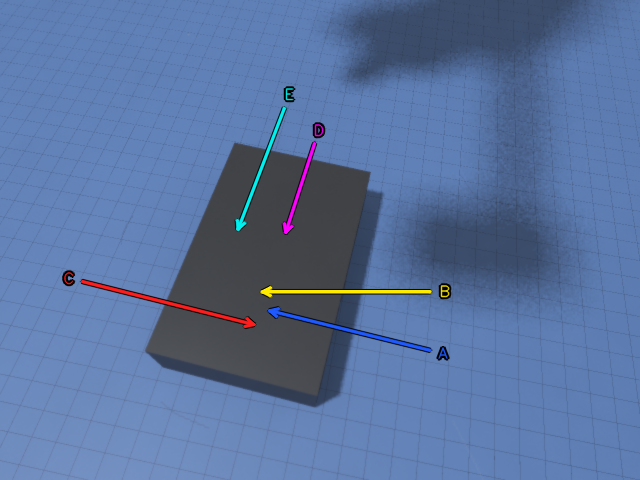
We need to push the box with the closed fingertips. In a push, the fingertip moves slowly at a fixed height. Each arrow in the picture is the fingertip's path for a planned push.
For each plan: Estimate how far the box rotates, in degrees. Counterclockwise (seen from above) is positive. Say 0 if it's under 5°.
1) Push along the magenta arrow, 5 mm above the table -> 0
